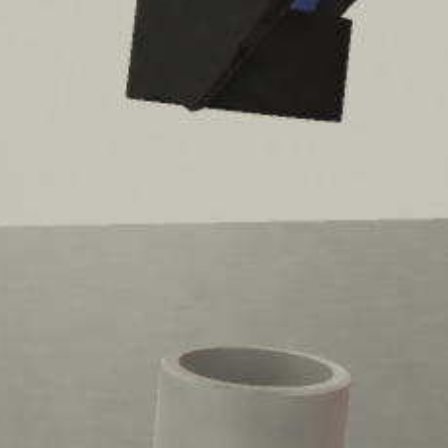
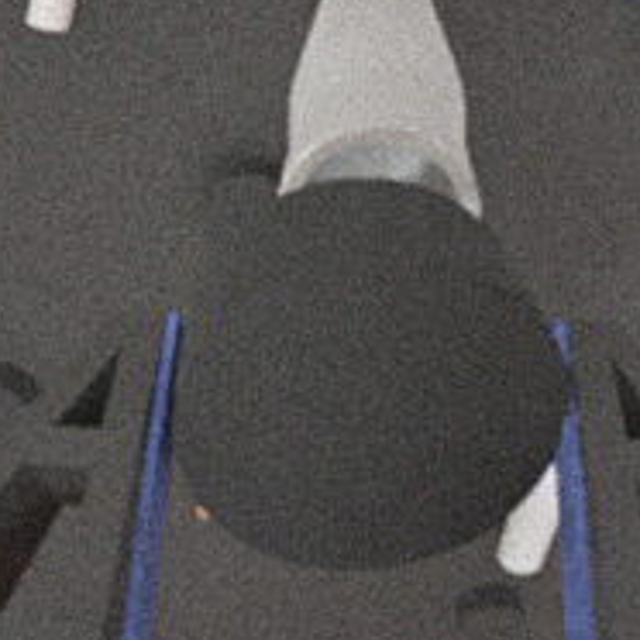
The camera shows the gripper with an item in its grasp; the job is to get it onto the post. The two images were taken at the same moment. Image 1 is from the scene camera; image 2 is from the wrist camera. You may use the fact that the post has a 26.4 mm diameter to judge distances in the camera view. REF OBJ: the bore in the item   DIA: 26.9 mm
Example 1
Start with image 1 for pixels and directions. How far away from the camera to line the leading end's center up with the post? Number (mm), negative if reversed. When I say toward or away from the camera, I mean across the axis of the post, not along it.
0.6
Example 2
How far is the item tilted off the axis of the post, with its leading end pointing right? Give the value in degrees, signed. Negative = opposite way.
-2
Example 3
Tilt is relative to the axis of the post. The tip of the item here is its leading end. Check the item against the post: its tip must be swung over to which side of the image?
Right
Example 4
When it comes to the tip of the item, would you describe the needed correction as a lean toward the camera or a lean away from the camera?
Away
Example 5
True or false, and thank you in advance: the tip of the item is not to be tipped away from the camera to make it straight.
False
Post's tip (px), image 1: (256,366)
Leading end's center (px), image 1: (233,110)
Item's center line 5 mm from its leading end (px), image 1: (237,73)
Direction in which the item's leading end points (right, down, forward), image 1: [-0.11, 0.99, -0.08]
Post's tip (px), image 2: (378,221)
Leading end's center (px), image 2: (355,334)
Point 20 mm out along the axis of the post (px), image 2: (378,302)
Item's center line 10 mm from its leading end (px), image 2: (370,404)
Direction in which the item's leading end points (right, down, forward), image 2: [-0.10, -0.48, 0.87]
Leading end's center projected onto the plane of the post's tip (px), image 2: (361,179)
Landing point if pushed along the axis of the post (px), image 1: (211,364)
